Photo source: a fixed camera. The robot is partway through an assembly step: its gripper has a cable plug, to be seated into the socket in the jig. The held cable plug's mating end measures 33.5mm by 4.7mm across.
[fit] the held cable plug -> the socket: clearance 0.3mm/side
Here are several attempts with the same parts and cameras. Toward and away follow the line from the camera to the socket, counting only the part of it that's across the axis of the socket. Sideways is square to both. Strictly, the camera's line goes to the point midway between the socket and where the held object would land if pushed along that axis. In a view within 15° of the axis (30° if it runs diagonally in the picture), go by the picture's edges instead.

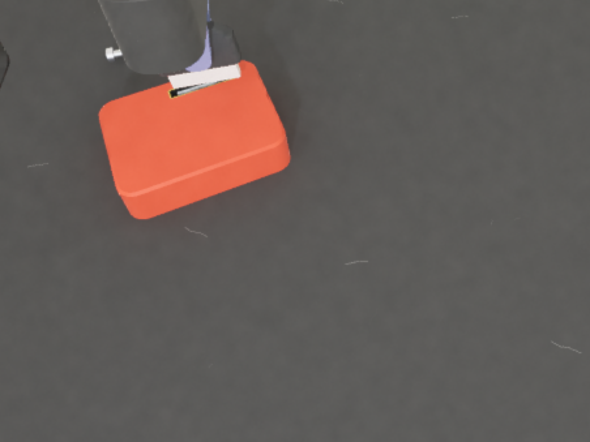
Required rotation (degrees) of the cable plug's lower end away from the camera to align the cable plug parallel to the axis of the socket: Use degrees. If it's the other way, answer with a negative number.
4
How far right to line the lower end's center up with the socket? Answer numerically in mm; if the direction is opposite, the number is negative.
-2
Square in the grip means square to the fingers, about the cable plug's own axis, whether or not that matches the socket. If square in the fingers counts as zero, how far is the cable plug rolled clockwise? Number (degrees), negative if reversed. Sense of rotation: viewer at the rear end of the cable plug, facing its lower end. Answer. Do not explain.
0
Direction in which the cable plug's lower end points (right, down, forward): [0.12, 0.66, 0.75]

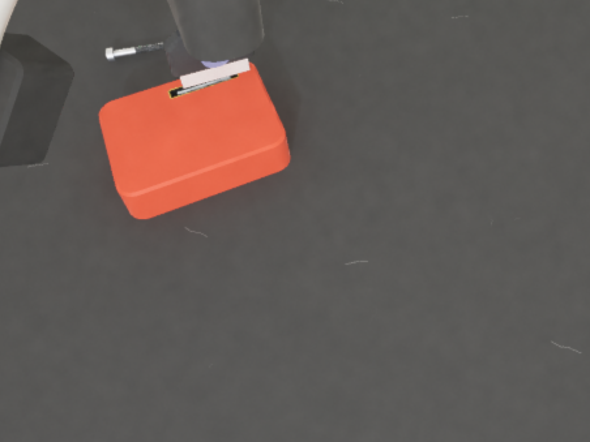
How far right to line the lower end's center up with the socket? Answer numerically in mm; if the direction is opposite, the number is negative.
-7
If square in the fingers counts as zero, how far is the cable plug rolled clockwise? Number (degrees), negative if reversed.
0
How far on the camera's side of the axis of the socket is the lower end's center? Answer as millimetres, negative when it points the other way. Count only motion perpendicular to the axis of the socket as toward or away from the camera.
0
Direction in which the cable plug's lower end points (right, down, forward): [-0.03, 0.64, 0.77]

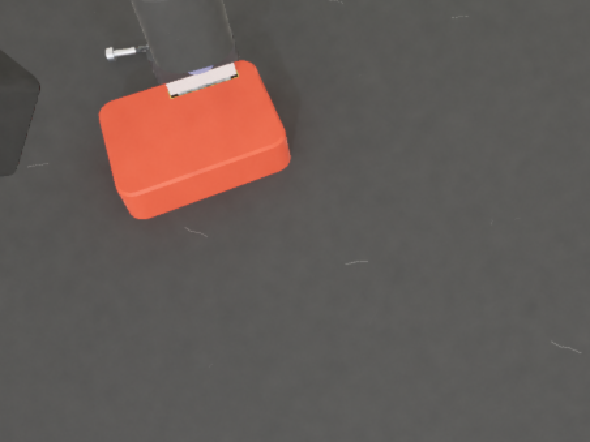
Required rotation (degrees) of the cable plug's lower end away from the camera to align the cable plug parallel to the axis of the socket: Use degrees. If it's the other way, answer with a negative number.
0
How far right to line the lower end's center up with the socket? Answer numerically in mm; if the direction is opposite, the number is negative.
0
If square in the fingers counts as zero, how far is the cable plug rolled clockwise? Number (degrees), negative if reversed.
-2
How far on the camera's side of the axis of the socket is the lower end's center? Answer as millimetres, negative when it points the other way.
0
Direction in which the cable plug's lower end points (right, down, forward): [0.02, 0.63, 0.78]
